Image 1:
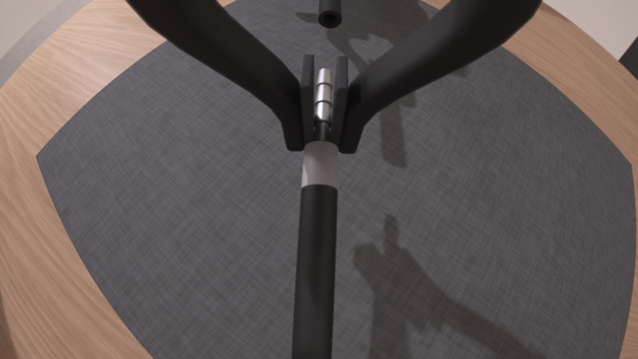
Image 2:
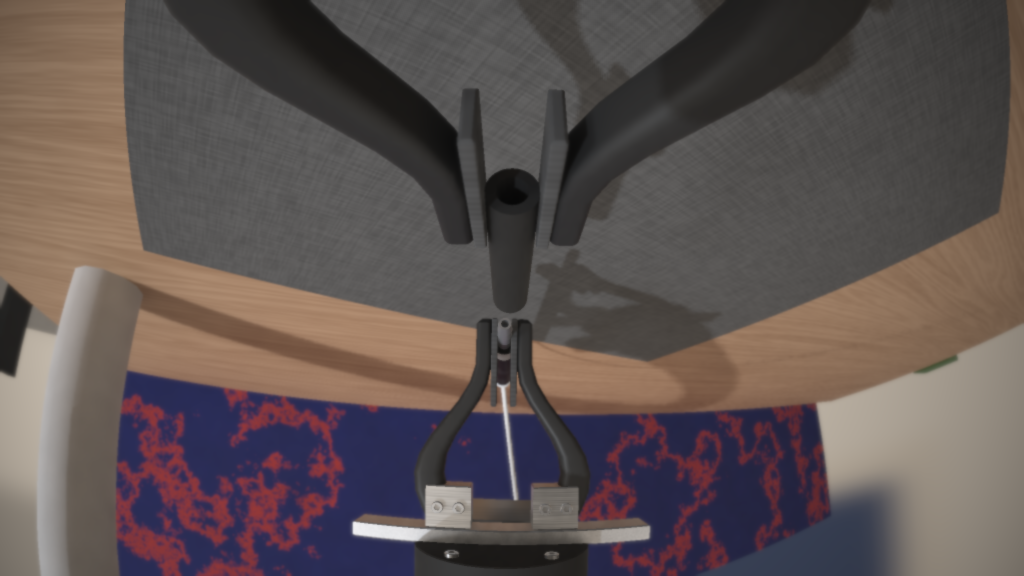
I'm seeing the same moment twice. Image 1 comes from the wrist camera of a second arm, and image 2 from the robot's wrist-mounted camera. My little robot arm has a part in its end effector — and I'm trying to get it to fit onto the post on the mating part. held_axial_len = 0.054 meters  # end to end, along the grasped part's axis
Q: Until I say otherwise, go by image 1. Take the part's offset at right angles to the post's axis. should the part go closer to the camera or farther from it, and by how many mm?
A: farther from the camera, 0.7 mm
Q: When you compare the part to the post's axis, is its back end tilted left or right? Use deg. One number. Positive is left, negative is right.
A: 0.9
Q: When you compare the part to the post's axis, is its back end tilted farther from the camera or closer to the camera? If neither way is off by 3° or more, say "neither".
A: neither
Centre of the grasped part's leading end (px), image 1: (330, 19)
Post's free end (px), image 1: (325, 72)
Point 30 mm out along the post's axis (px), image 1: (327, 22)
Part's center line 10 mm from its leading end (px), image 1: (330, 7)
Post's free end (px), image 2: (505, 323)
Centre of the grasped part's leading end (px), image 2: (510, 297)
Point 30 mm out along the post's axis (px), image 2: (506, 295)
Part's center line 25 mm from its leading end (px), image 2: (510, 260)
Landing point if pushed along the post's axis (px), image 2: (508, 325)
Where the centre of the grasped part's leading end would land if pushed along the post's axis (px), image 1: (328, 71)
